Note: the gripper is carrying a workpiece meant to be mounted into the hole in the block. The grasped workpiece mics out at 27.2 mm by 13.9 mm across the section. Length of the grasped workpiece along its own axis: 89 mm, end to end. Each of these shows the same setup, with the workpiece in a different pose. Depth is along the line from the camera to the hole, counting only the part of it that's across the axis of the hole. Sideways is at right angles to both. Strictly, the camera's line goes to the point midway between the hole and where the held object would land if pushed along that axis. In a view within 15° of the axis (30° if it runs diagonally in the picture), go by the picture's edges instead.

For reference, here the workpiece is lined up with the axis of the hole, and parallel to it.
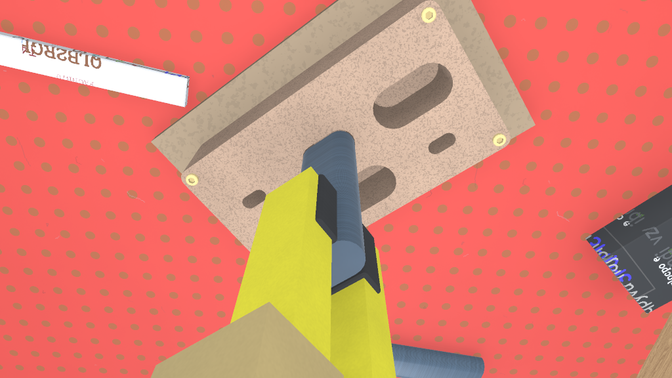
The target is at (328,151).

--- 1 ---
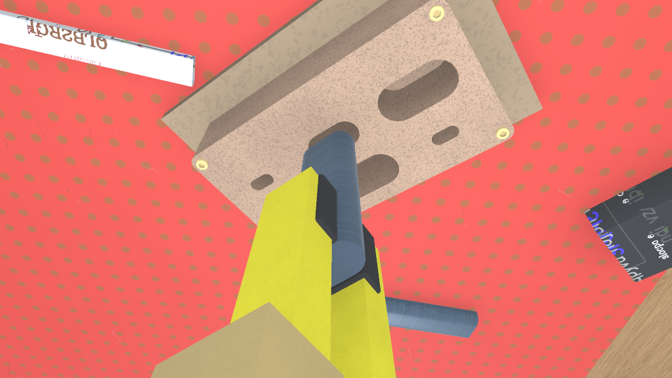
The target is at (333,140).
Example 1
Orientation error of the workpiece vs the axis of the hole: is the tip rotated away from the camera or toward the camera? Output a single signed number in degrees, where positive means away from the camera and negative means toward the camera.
10

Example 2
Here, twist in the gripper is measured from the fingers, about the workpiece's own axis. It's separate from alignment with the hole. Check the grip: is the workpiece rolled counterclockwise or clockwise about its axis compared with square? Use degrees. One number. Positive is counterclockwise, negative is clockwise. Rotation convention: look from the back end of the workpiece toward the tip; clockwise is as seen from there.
0

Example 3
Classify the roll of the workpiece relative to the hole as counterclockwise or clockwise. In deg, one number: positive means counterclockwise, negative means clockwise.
0

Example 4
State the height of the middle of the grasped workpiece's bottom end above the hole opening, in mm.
8.1

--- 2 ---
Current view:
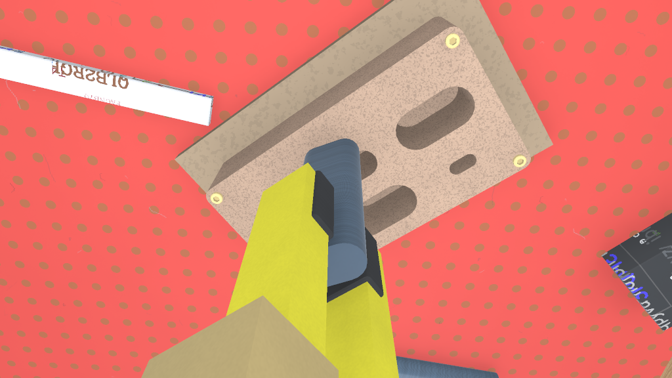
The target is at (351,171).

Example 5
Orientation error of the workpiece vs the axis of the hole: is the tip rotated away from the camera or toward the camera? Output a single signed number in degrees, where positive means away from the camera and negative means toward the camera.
1

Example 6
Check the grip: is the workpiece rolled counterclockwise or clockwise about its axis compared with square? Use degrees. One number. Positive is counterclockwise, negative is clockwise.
-15

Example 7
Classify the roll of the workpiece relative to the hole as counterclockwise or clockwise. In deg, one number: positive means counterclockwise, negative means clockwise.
-15

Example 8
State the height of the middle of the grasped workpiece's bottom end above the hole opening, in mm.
0.3

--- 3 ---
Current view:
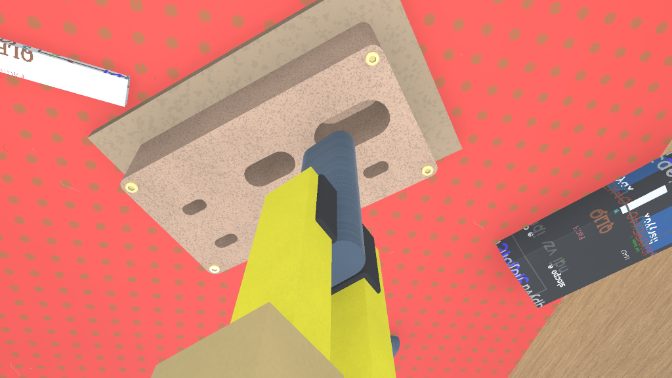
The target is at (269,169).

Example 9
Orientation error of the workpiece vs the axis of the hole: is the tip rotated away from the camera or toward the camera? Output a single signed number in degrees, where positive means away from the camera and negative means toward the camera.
7

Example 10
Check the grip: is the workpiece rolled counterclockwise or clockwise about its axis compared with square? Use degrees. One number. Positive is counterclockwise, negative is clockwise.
0

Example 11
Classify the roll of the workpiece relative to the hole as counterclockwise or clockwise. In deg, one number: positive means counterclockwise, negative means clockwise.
7

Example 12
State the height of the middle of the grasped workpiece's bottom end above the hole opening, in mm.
6.5

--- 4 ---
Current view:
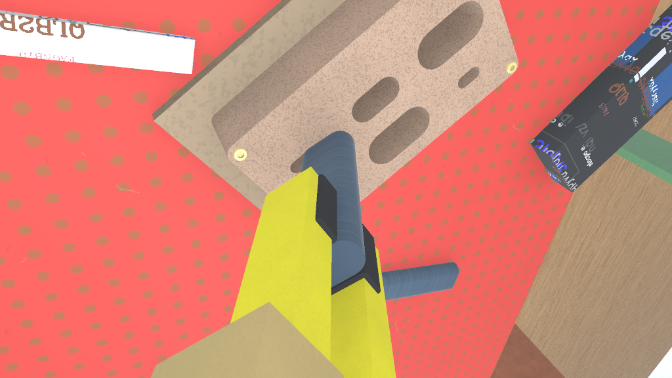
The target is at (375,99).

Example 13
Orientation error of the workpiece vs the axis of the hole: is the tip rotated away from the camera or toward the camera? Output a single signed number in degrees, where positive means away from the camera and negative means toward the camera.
22

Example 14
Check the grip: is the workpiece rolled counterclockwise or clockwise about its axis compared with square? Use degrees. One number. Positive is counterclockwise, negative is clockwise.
0

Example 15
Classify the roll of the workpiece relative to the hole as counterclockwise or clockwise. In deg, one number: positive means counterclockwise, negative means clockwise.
0

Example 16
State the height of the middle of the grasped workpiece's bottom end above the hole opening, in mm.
4.9

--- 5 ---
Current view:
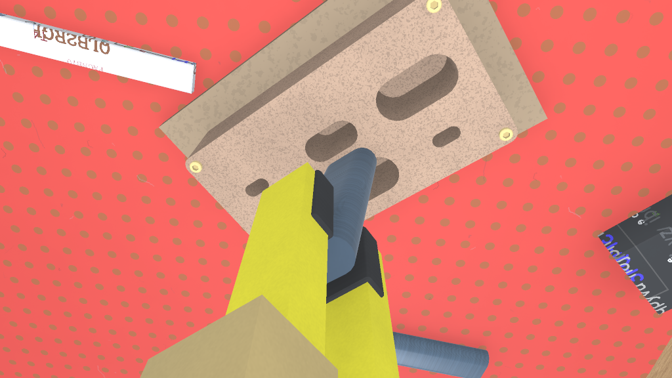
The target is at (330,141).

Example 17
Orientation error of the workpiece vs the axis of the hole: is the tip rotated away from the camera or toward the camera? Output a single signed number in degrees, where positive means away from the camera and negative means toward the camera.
8

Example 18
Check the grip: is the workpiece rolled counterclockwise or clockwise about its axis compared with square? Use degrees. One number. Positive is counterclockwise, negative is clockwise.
0

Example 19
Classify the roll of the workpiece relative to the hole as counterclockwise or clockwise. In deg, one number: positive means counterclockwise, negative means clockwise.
0

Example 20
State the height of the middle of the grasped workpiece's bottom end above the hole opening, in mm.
2.7

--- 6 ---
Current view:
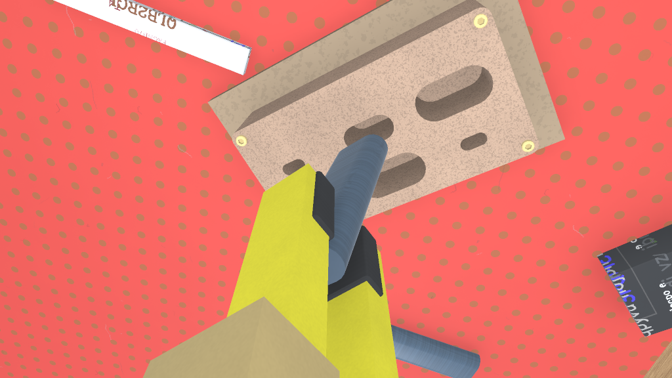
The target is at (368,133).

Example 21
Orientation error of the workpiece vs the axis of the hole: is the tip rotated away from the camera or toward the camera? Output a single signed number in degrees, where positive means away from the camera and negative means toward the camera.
-1

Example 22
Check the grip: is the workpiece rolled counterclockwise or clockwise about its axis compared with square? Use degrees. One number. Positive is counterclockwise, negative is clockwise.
2

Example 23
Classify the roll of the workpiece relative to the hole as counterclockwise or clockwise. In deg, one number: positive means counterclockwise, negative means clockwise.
8

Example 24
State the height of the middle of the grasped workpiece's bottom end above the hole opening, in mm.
25.7

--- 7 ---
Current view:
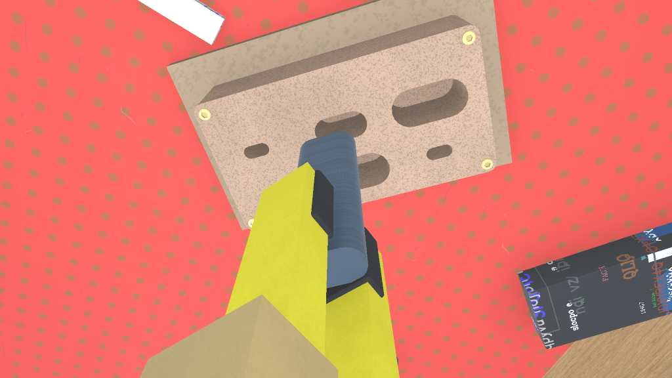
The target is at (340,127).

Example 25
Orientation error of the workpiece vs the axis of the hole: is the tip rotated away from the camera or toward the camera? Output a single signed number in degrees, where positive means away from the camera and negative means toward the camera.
-1

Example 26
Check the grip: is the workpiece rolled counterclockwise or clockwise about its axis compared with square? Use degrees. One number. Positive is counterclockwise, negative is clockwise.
-18

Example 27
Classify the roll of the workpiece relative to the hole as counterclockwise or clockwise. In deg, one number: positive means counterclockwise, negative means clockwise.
1

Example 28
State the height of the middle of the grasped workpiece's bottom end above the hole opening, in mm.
21.4
